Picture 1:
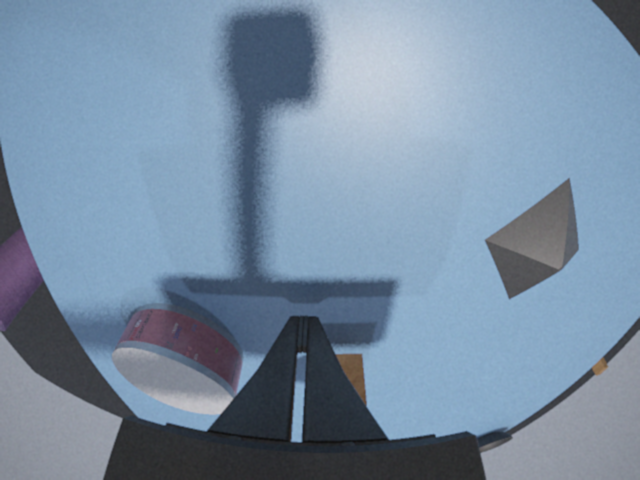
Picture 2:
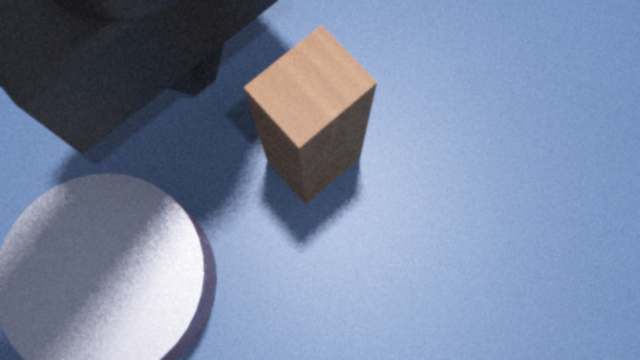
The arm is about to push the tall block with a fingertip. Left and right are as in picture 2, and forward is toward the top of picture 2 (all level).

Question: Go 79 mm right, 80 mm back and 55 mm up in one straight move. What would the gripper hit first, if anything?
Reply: The tall block
